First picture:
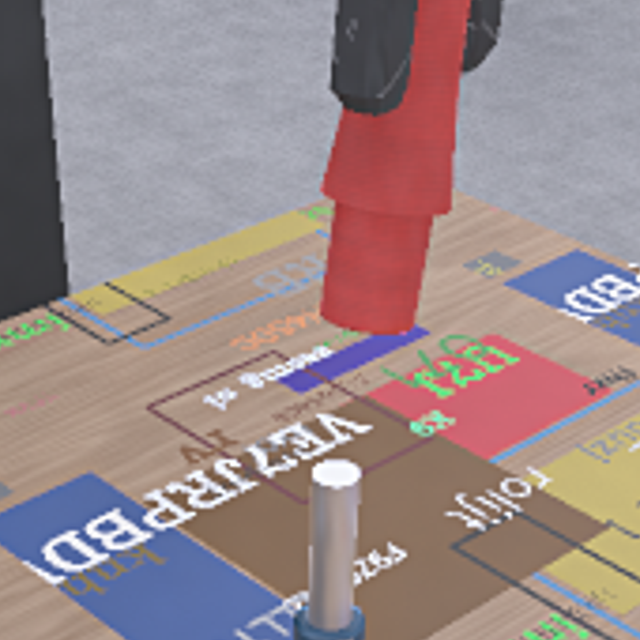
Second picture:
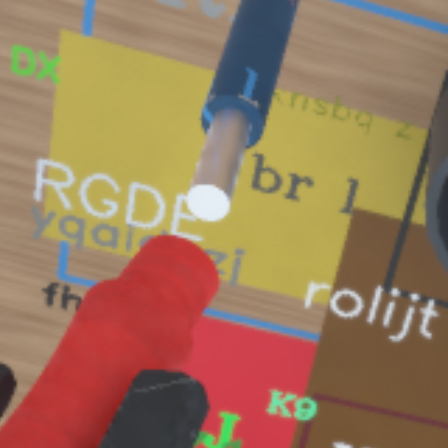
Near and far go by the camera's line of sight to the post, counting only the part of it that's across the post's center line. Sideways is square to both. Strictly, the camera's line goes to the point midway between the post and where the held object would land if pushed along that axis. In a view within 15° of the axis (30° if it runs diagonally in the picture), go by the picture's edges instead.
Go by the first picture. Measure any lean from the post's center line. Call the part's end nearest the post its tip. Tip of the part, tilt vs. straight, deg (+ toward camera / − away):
11.7°

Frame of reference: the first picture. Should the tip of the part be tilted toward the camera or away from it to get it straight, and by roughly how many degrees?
Away from the camera, 11.7°

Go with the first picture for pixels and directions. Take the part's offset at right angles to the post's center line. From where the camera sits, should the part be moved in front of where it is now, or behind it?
behind

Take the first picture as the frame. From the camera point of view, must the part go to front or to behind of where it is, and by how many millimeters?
To behind, 2 mm

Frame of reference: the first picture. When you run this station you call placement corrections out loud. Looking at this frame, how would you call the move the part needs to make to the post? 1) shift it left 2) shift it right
1

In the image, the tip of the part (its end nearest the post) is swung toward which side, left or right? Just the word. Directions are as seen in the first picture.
left
